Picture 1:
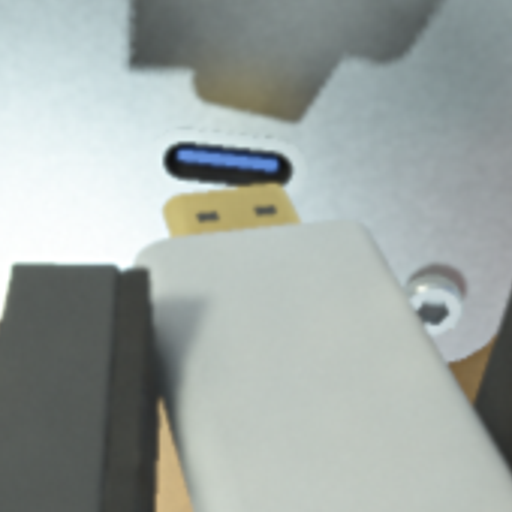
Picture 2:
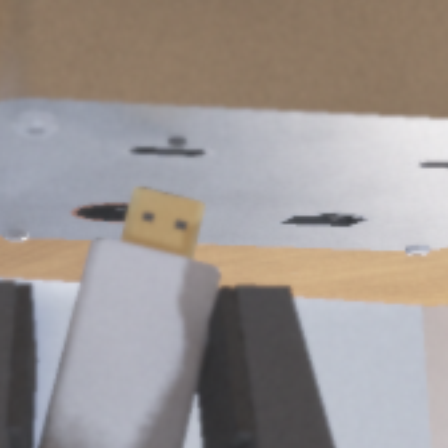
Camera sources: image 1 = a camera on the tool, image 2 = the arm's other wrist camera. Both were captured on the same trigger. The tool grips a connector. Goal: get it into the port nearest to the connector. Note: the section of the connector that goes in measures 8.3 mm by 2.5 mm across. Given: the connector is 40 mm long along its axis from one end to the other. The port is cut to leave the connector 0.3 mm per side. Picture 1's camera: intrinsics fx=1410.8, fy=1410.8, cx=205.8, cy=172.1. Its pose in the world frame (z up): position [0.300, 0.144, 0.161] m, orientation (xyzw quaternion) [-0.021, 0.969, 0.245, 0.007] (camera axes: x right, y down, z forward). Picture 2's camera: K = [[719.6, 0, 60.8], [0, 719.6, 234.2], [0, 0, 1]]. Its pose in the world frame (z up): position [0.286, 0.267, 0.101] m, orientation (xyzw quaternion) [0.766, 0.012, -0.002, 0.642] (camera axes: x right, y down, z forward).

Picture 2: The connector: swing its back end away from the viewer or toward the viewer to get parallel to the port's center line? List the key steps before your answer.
If it were straight, the connector would be seen about 77° from end-on
It's seen about 73° from end-on
Its back end leans 77 - 73 = 4° toward the viewer, so its tip points away from the viewer
So: Away
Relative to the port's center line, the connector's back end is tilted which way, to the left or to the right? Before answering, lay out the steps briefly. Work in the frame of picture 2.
Tip at [169, 195]
20 mm back along its center line: [128, 370]
If it were straight, that would be at [170, 377]
The difference has a component of 42.6 px to the left
At about 9.4 px/mm, that's 42.6 / 9.4 = 4.5 mm
Its back end leans asin(4.5 / 20) = 13° that way, so its tip points to the right
So: Left
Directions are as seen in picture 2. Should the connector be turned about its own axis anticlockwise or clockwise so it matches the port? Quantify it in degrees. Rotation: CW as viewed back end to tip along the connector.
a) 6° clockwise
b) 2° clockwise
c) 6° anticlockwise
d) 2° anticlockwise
a
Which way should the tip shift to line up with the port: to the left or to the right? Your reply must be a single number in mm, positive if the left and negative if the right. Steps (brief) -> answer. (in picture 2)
Tip at [169, 195], port at [167, 151]
Gap along the axis ≈ 5.1 mm
Pushed straight in, it lands at [169, 151]
Its miss has a component of 1.4 px to the right
Scale that way ≈ 8.9 px/mm
Offset = 1.4 / 8.9 = 0.2 mm
So: 0.2
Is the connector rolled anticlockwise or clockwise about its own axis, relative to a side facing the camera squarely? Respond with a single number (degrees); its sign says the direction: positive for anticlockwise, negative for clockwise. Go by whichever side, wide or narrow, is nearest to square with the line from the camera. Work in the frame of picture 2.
-4
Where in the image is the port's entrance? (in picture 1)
[227, 165]
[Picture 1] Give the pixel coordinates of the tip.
[224, 203]
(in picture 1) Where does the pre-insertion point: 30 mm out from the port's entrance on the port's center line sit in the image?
[221, 457]
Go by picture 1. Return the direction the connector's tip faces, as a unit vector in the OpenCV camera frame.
[-0.21, -0.50, 0.84]
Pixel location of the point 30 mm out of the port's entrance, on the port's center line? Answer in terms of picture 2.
[169, 423]
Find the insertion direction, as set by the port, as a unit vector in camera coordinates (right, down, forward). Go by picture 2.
[0.02, -0.98, 0.18]
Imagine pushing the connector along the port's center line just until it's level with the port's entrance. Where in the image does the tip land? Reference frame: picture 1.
[225, 165]
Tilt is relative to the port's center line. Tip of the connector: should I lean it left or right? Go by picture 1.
Right.
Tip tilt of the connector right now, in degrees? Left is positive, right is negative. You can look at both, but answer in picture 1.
+13°
